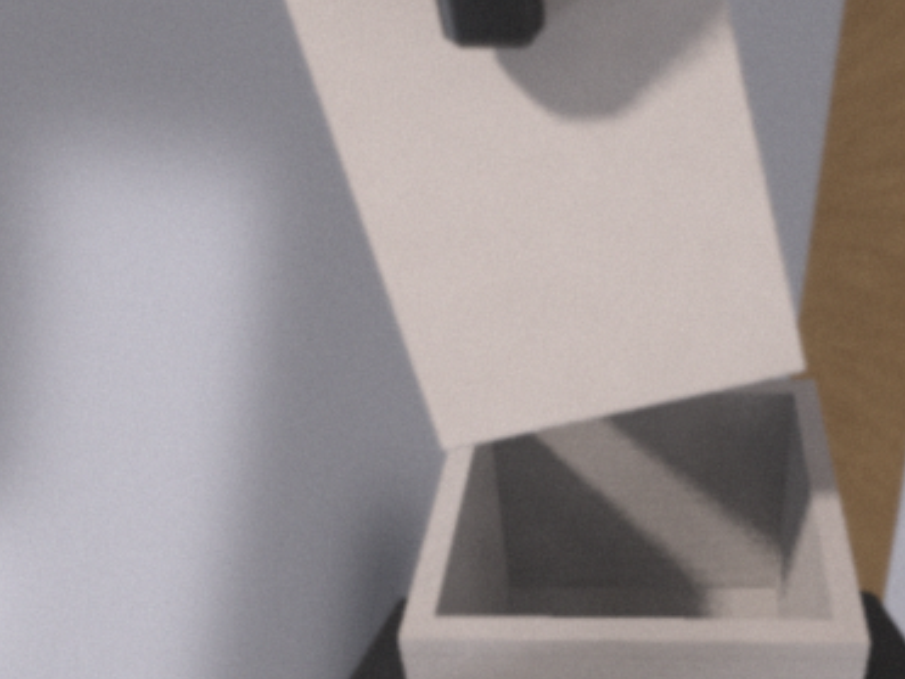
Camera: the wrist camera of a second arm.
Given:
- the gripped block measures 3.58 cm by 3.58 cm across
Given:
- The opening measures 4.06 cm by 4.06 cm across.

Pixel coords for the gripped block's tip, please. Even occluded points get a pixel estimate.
(635, 359)

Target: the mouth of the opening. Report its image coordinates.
(636, 490)

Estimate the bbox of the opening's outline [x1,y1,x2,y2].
[433, 392, 834, 620]

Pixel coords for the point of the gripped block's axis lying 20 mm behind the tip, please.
(586, 180)

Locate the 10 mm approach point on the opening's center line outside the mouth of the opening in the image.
(635, 421)

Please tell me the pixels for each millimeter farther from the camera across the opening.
5.5

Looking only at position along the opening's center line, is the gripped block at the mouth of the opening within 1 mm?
No

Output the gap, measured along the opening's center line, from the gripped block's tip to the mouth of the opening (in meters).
0.016

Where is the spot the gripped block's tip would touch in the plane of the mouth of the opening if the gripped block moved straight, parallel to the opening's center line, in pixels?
(637, 470)

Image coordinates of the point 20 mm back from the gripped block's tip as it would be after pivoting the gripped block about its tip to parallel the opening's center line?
(633, 188)

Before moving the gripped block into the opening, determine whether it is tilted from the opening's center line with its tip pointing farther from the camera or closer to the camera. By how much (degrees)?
17° closer

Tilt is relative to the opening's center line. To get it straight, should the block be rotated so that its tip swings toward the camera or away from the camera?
Away from the camera

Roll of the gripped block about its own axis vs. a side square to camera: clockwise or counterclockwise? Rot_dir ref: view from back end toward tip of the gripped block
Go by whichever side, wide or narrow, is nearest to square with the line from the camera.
Clockwise

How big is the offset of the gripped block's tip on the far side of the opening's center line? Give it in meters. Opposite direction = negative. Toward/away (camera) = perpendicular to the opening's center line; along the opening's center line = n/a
0.004

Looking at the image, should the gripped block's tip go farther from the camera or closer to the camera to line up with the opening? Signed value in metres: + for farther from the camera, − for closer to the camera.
-0.004

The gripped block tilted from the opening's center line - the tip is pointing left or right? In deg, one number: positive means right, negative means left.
14

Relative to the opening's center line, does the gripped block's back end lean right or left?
Left

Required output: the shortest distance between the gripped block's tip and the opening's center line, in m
0.004
